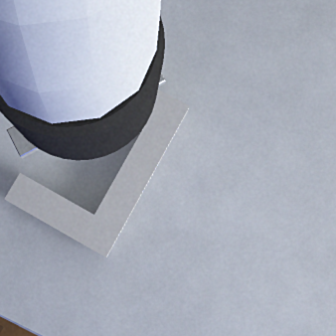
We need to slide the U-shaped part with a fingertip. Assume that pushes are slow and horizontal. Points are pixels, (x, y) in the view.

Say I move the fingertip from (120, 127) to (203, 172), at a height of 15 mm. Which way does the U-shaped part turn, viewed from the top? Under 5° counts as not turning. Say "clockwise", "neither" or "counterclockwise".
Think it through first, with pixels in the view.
In the view, it goes mostly right.
The center of mass is at (110, 160).
The push's line passes above the center of mass.
Pushing right, above the center of mass, turns it clockwise.
Answer: clockwise
